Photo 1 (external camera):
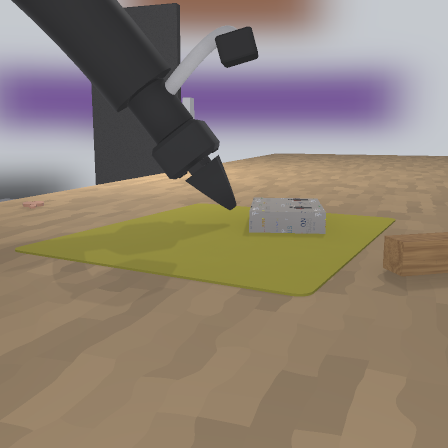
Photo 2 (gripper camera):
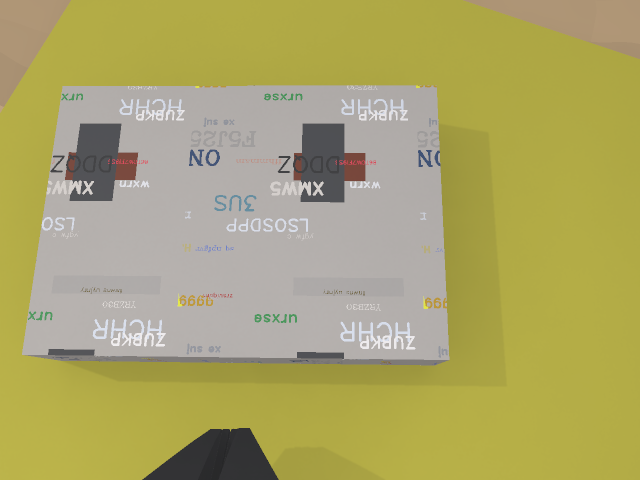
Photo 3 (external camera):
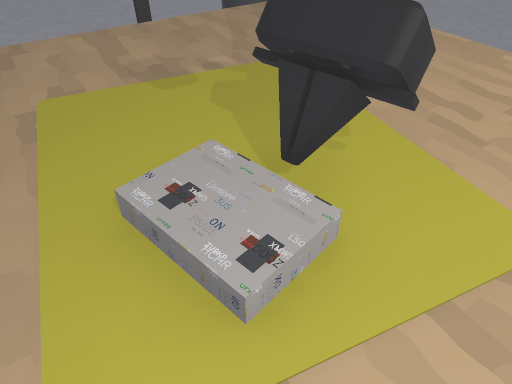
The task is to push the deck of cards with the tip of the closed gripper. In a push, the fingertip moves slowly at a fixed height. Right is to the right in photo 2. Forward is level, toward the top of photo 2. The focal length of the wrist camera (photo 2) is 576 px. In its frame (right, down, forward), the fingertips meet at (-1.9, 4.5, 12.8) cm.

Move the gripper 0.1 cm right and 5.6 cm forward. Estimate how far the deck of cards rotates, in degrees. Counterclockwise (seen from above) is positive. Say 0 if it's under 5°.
0
